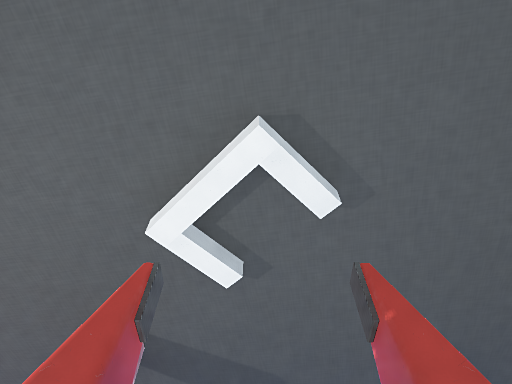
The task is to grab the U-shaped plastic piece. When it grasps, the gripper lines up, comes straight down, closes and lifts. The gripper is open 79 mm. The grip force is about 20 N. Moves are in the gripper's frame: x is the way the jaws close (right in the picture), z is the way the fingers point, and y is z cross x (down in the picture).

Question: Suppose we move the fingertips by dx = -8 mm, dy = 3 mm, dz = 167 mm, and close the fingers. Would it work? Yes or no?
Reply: No

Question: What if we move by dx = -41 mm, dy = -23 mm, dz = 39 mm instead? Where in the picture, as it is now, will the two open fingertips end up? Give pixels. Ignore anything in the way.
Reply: (87, 177) and (253, 177)

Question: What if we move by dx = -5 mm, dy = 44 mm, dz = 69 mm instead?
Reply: (188, 245) and (310, 245)

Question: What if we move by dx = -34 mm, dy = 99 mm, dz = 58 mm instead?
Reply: (153, 315) and (265, 315)

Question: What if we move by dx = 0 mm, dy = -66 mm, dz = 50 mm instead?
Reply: (167, 81) and (346, 81)
